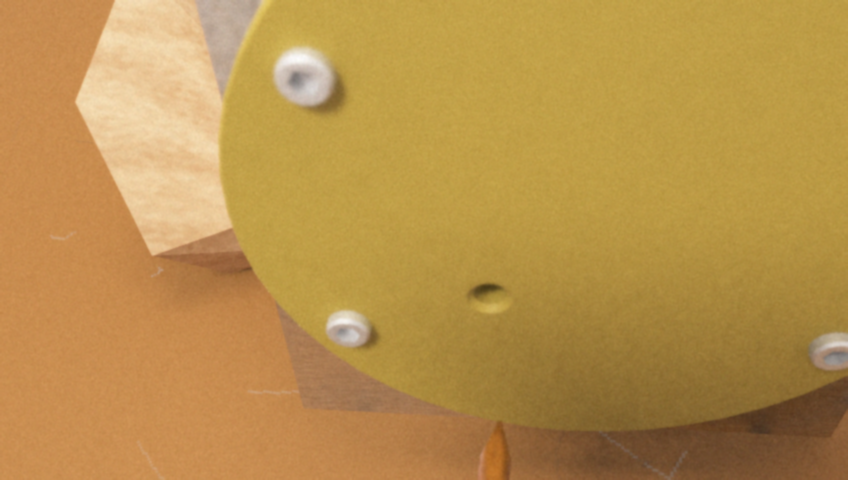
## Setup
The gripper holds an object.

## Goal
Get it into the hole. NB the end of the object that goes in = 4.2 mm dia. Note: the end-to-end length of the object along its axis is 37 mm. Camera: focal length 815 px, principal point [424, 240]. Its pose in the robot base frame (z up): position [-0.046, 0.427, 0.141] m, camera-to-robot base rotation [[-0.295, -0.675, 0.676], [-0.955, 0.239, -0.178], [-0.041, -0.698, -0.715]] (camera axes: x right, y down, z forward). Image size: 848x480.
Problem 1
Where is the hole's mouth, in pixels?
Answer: [489, 298]
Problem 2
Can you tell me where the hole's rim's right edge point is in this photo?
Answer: [505, 299]
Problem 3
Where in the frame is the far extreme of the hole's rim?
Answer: [489, 309]
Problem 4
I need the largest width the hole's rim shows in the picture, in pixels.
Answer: 33 px
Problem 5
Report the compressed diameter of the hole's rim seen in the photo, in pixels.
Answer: 21 px
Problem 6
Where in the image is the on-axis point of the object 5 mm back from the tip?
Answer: [496, 450]
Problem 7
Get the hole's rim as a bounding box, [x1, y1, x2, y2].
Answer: [473, 288, 505, 309]
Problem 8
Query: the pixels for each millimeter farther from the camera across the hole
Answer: 4.5
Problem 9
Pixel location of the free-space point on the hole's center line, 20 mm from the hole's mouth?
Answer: [483, 420]
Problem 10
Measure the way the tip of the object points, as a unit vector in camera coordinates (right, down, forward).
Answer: [0.16, -0.63, 0.76]
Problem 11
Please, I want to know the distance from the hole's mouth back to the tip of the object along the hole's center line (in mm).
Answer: 12.4 mm
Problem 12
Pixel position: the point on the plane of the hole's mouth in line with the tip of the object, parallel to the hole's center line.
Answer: [501, 351]
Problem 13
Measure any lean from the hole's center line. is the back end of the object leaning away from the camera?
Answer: no
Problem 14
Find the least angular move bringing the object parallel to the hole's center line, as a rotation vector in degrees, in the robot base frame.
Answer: [-2, -6, 4]
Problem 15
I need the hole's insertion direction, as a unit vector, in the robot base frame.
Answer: [0.92, -0.38, 0.00]
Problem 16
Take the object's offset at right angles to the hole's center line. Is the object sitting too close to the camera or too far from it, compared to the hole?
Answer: Too far
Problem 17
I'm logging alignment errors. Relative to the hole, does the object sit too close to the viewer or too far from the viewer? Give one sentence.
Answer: It sits too far from the viewer.
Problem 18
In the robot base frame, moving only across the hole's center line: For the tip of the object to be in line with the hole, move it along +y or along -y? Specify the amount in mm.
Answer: +y, 2.0 mm
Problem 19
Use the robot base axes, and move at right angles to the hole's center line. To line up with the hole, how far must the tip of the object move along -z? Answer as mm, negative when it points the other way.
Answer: -12.4
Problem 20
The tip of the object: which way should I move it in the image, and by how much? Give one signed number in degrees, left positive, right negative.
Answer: 4.0°
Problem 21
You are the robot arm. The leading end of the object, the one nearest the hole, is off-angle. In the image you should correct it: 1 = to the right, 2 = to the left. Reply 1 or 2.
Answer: 2
